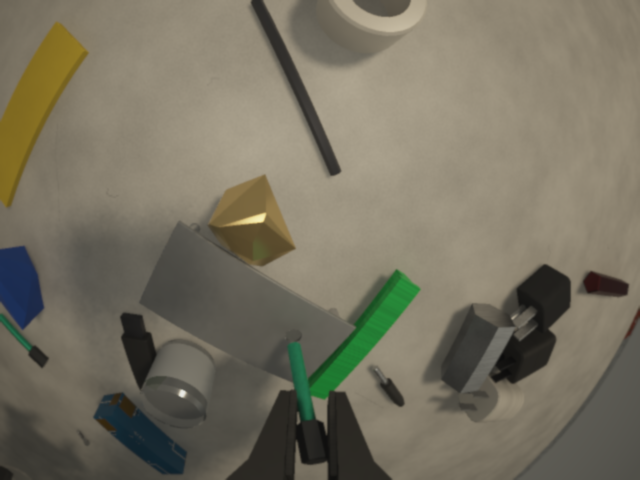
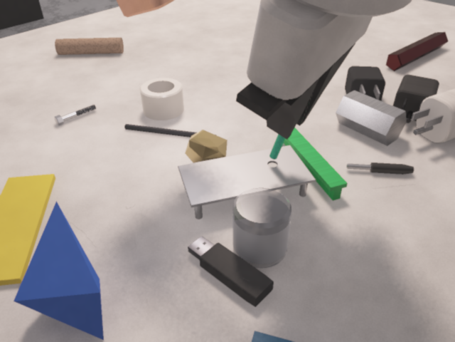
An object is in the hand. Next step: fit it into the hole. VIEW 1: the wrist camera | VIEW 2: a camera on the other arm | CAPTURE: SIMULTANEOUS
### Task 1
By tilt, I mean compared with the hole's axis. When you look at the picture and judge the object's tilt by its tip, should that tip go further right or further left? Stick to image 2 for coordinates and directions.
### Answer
The tip should go further right.
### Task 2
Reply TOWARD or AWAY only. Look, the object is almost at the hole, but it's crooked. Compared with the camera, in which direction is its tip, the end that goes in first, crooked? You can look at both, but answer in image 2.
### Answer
AWAY
